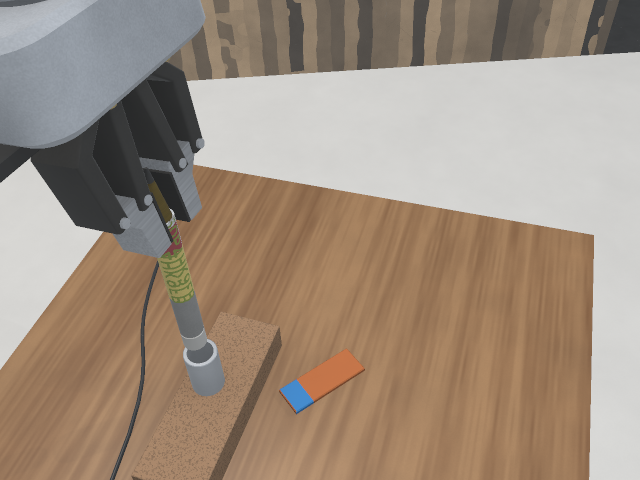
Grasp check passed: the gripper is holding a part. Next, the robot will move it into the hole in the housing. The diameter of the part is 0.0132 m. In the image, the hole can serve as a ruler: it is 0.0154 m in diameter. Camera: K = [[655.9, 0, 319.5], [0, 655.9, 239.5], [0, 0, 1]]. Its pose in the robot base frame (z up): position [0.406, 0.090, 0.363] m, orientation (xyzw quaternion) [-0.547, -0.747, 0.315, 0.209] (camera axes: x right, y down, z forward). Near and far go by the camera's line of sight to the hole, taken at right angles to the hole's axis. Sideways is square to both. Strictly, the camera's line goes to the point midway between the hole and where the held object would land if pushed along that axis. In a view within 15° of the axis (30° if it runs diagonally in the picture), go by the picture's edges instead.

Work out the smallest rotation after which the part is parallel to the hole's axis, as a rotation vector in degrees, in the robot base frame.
[0, 0, 0]
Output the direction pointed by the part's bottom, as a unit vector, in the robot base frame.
[0.00, 0.00, -1.00]
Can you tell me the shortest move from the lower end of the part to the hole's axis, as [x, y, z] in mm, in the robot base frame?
[-0.3, 0.9, 0.0]
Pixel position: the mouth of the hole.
(200, 351)
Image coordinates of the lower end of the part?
(195, 341)
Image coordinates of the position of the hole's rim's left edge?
(186, 356)
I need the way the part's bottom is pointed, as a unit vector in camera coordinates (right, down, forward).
[0.03, 0.70, 0.72]
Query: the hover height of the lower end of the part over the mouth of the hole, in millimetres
10.0
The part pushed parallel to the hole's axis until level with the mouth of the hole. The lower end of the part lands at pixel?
(198, 351)
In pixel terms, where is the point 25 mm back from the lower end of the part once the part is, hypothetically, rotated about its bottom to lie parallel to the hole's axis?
(187, 314)
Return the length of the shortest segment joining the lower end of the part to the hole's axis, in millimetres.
0.9
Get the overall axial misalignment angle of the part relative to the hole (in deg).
0
